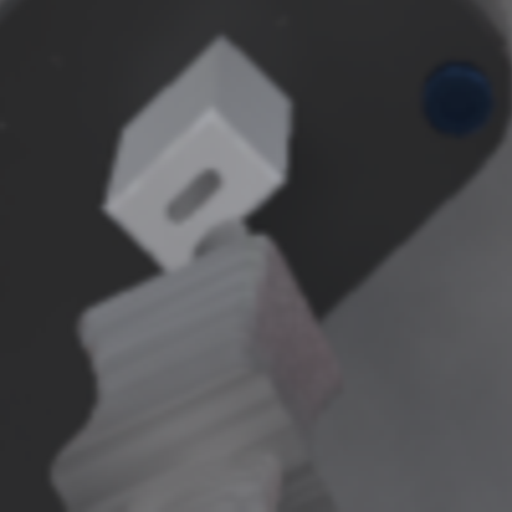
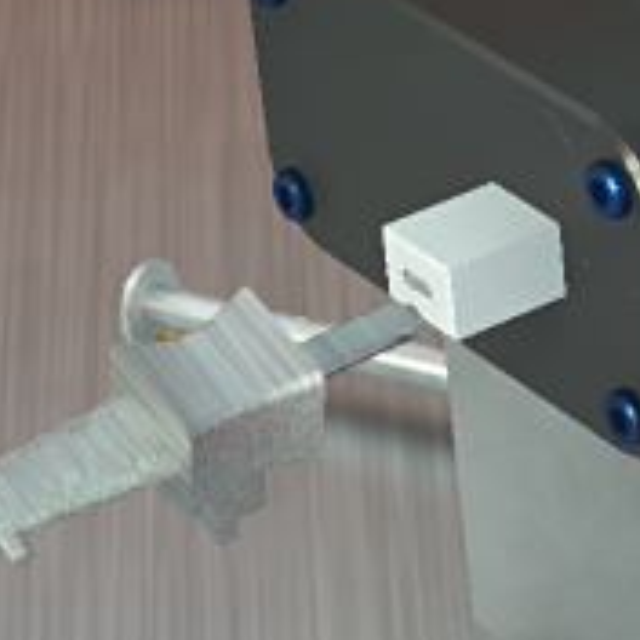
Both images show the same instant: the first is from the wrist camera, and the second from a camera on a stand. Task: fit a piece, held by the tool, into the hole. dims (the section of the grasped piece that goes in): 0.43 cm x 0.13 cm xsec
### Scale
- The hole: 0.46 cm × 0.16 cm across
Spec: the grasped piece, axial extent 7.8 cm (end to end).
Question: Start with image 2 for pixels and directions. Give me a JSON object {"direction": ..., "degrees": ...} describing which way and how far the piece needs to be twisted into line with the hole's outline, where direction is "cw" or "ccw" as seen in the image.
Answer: {"direction": "ccw", "degrees": 18}

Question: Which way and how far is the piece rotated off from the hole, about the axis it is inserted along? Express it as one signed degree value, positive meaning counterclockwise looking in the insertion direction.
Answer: -18°

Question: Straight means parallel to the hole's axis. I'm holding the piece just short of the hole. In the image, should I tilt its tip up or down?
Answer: Down

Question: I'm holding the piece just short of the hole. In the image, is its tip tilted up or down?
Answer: Up

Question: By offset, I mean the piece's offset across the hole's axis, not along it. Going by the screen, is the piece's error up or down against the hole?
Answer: The error is down on the screen.

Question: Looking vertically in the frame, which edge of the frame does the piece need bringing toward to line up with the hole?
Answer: The top edge

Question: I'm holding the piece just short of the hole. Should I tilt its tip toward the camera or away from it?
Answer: Away from the camera.

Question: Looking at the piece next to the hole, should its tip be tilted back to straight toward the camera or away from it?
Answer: Its tip should be tilted back away from the camera.

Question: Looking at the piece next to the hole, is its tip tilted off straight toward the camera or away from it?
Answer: Its tip is tilted off toward the camera.

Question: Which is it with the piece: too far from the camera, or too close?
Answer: Too far from the camera, 1.4 mm.
